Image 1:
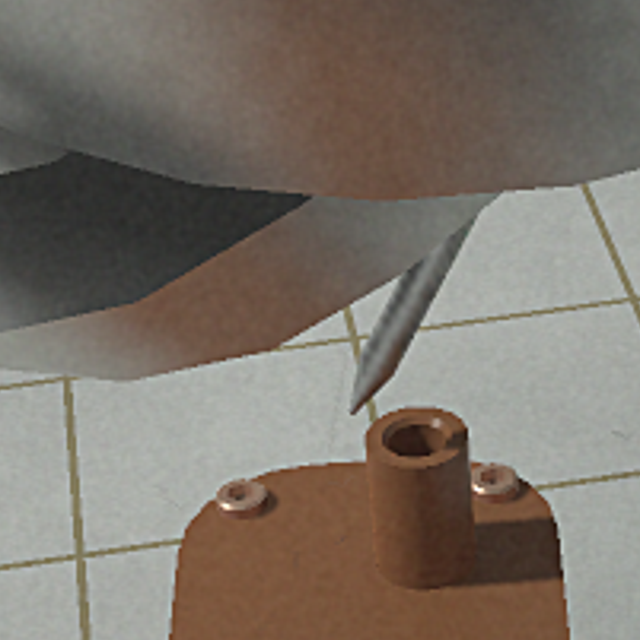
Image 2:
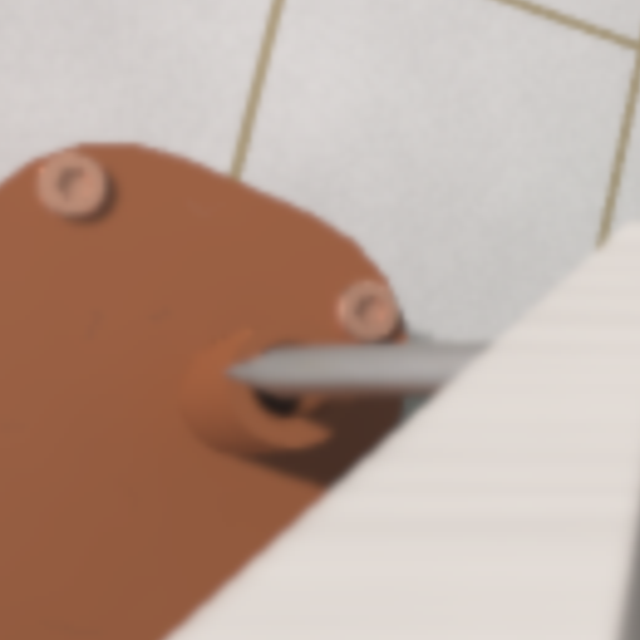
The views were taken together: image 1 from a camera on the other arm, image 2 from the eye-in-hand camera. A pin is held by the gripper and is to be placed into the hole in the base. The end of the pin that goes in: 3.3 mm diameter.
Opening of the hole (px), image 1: [416, 436]
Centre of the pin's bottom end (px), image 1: [351, 413]
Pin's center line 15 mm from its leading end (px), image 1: [429, 264]
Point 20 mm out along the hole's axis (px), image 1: [400, 236]
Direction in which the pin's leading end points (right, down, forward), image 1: [-0.44, 0.81, 0.38]
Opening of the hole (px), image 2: [293, 383]
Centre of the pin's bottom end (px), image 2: [227, 373]
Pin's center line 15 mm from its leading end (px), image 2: [406, 369]
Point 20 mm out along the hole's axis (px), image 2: [388, 359]
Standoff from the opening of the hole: 4 mm
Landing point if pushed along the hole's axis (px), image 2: [211, 377]
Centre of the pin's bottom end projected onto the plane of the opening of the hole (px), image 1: [355, 452]

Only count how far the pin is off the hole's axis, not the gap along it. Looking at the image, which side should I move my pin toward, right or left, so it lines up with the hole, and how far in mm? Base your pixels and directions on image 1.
Right, 5 mm

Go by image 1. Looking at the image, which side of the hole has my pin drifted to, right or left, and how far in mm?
Left, 5 mm

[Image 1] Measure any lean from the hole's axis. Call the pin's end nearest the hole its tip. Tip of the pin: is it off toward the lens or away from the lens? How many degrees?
Toward the lens, 8.3°

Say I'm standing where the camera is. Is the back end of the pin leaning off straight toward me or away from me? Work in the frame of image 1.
Away

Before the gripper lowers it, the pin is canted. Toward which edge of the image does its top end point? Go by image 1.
Right

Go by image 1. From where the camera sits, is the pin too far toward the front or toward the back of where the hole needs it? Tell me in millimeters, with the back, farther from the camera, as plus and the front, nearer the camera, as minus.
-1 mm

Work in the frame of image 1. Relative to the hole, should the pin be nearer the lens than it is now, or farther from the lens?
Farther

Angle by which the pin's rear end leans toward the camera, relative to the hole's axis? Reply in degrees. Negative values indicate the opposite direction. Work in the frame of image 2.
-29.3

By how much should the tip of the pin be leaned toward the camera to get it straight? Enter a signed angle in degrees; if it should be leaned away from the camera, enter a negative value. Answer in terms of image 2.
-29.3°
